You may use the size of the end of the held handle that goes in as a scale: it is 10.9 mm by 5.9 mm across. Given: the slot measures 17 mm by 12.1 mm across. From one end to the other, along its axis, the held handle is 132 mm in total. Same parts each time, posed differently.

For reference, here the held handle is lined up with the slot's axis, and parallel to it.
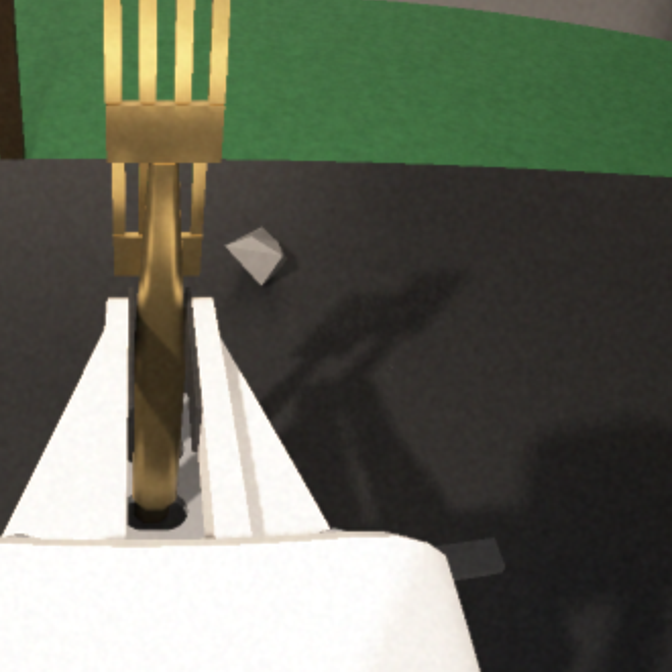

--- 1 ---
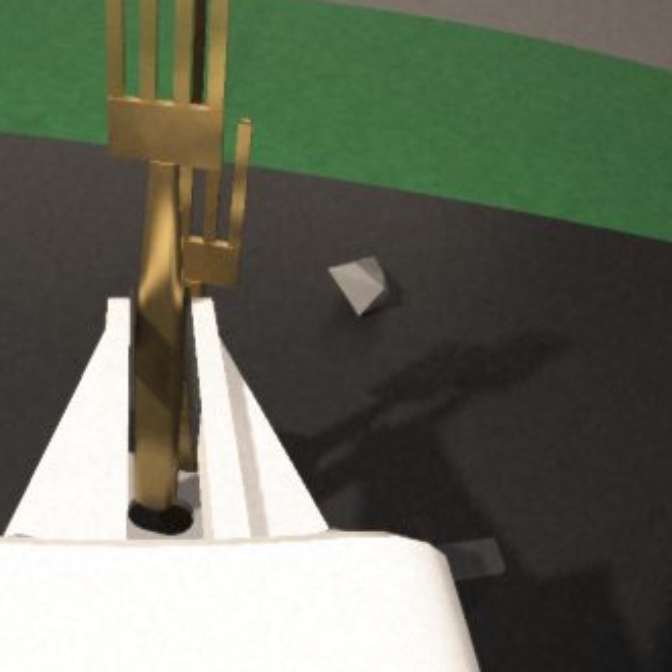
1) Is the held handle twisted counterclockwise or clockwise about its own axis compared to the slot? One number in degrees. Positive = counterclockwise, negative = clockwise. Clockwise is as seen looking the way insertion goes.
0
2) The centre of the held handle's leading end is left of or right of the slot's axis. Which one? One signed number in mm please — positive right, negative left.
-2

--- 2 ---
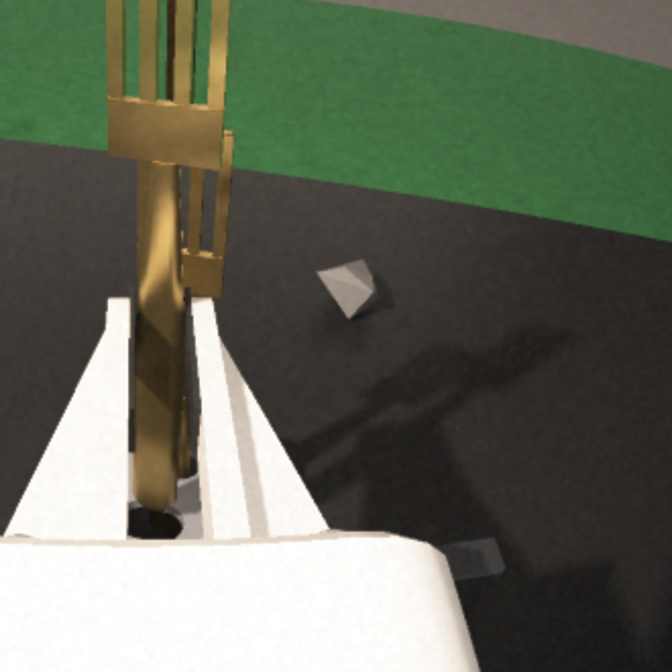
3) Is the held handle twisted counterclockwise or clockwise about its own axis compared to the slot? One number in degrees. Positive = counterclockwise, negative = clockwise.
0
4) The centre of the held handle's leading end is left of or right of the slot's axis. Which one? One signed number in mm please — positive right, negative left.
1

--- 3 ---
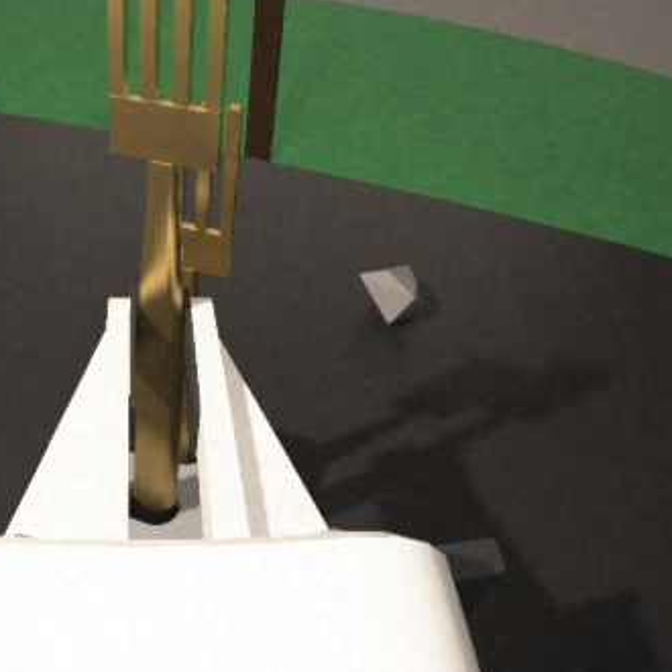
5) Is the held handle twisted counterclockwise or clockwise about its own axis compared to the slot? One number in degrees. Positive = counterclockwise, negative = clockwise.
0
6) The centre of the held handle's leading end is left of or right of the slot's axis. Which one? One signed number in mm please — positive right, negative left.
2

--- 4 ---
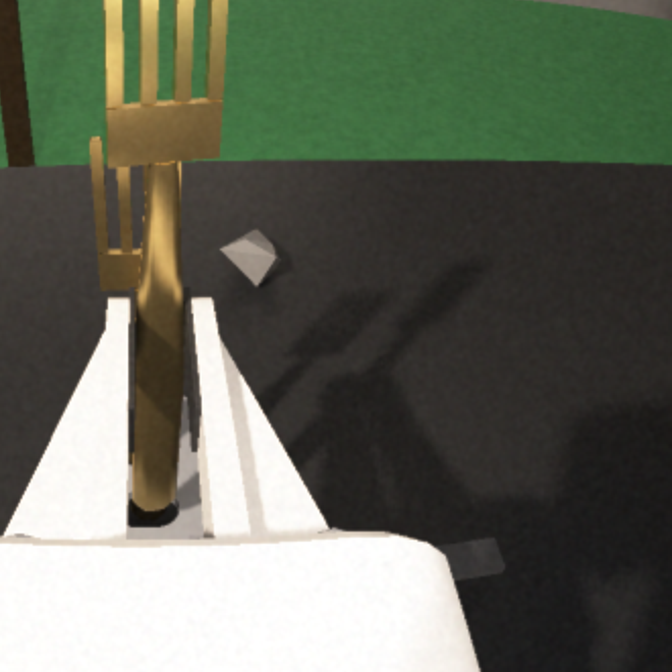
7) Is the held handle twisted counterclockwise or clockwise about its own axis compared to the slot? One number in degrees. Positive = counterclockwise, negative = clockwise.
12
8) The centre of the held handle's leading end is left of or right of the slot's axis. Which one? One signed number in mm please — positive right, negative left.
2

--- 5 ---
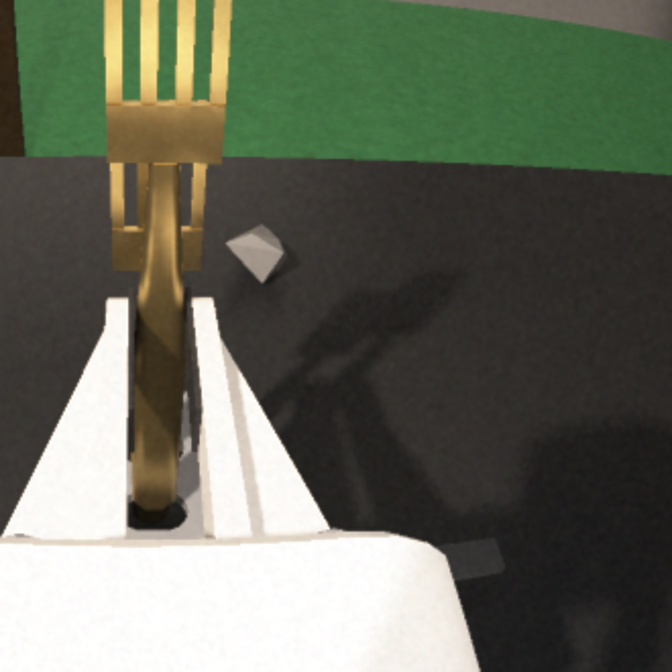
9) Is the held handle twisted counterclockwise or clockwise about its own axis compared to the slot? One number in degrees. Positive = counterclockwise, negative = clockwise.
0

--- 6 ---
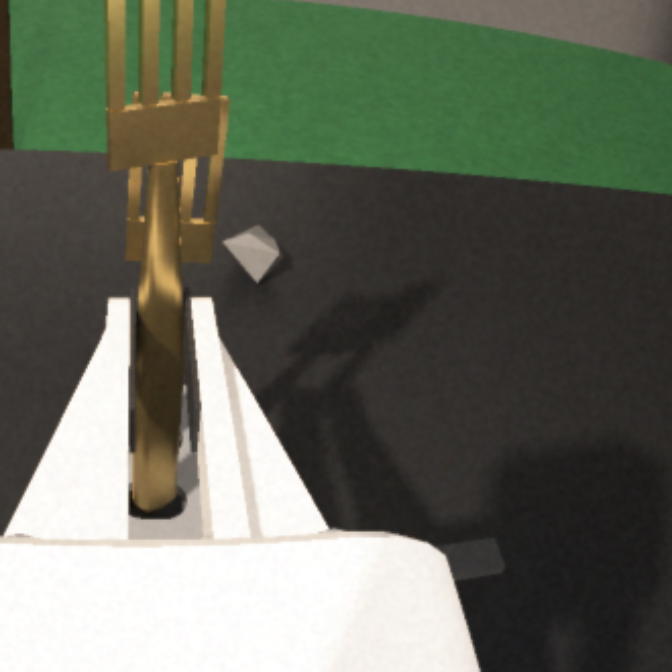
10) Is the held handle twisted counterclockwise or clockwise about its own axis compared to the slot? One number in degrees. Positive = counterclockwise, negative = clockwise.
20
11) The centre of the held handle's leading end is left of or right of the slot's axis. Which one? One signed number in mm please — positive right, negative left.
0

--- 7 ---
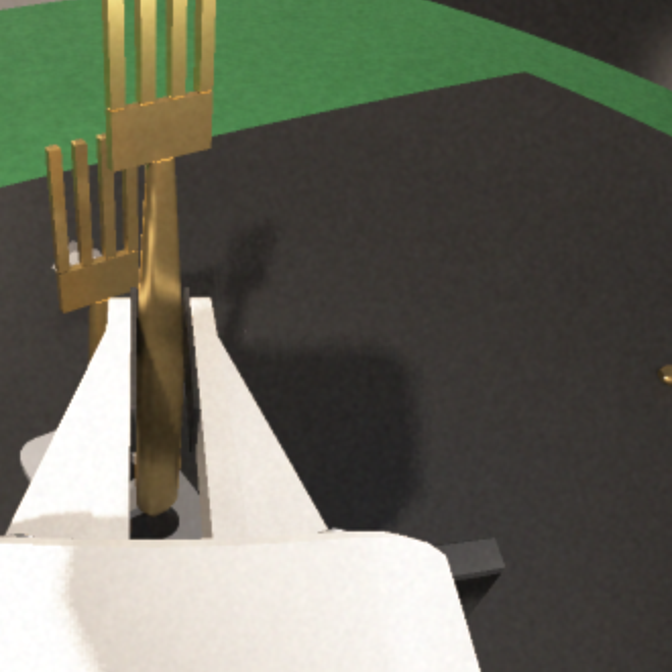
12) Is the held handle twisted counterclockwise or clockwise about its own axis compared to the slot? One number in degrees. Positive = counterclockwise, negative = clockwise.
0
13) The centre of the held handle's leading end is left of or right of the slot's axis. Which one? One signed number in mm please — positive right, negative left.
2
